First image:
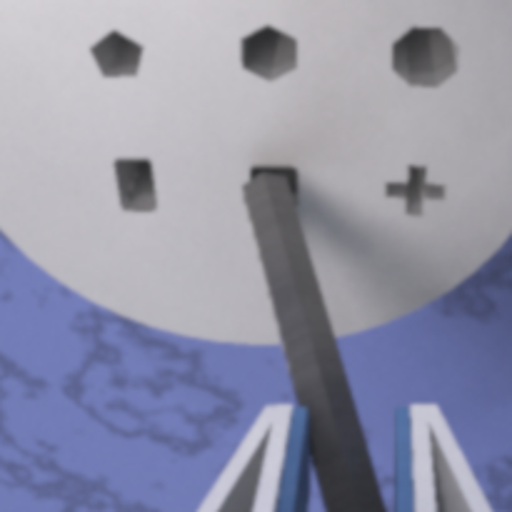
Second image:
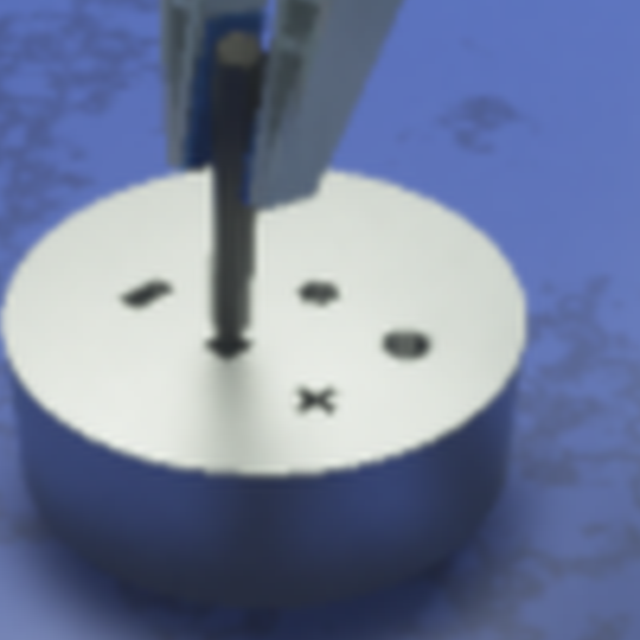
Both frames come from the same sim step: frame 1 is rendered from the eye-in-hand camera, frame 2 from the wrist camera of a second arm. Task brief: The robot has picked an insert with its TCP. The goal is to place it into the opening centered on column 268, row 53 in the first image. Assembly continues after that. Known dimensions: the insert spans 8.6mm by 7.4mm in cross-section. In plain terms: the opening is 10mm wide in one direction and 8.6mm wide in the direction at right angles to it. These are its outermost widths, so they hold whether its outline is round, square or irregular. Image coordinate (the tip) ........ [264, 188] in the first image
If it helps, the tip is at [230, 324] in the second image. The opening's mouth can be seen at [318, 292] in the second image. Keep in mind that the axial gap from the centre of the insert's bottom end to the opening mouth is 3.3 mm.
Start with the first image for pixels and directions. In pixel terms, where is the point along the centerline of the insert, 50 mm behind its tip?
[339, 454]

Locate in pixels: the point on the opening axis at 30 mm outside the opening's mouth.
[248, 153]

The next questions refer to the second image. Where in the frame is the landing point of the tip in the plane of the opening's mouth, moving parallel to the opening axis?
[230, 337]

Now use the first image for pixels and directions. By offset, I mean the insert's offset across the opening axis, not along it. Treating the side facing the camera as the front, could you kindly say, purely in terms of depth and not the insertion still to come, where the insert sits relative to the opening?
Behind it

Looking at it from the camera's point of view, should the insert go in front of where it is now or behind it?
front

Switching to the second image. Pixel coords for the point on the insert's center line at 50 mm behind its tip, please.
[235, 164]

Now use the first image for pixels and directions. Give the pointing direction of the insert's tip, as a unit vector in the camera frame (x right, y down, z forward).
[-0.20, -0.82, 0.53]

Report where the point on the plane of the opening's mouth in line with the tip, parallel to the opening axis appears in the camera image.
[266, 177]

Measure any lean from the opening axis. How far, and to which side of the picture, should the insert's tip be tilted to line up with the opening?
18.5° to the right

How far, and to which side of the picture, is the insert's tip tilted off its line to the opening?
18.5° to the left

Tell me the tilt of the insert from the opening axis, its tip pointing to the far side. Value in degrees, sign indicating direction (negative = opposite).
-9.6

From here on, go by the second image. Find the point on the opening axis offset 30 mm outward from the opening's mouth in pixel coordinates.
[321, 166]

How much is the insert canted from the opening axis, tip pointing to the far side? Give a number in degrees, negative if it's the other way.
20.6

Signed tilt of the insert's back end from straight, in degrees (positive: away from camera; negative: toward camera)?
-20.6°
